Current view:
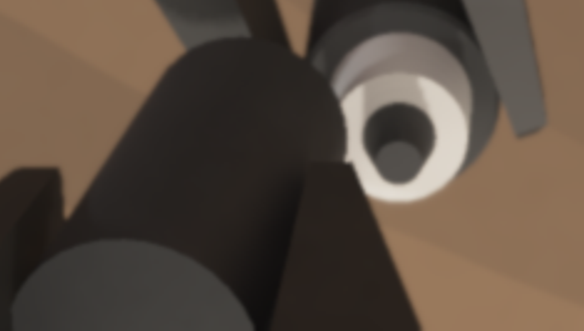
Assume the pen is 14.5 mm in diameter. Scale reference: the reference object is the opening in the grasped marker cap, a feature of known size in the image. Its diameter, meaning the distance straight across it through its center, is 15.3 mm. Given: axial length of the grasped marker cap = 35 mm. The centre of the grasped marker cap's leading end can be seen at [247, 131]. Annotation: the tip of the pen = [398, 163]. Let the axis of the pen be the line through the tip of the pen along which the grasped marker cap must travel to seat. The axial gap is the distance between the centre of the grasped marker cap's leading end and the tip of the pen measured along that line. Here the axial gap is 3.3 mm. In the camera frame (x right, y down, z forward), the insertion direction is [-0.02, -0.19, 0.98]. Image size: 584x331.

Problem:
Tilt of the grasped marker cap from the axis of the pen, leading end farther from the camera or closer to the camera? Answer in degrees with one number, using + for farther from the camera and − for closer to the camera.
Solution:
-3.1
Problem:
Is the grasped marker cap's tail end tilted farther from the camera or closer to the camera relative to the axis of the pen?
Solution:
Farther
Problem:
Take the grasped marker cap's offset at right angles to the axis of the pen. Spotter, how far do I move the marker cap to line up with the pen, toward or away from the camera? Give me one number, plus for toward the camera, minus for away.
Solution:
-3 mm
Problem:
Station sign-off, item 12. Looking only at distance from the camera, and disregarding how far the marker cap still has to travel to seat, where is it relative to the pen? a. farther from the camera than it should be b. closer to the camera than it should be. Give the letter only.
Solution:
b
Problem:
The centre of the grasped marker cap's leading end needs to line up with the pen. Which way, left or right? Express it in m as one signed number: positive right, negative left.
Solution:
0.014
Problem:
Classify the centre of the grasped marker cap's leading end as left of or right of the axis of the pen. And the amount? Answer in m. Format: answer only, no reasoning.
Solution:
Left, 0.014 m
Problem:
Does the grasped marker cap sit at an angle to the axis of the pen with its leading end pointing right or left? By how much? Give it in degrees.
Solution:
Right, 7.5°
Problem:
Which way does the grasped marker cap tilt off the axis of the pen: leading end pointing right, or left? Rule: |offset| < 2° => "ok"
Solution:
Right
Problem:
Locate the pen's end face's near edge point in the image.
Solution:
[401, 142]
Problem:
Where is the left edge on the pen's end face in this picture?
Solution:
[375, 161]
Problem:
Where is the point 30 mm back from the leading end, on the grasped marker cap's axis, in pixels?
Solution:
[153, 316]
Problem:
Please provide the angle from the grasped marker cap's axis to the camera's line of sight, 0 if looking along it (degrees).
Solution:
29.3°
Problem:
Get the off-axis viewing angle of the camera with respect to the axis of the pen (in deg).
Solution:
25.1°
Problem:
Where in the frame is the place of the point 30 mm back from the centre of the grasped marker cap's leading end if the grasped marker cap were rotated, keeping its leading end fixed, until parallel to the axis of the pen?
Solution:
[209, 304]
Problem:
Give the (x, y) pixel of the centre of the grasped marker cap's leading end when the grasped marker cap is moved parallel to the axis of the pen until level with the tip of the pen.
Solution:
[250, 116]
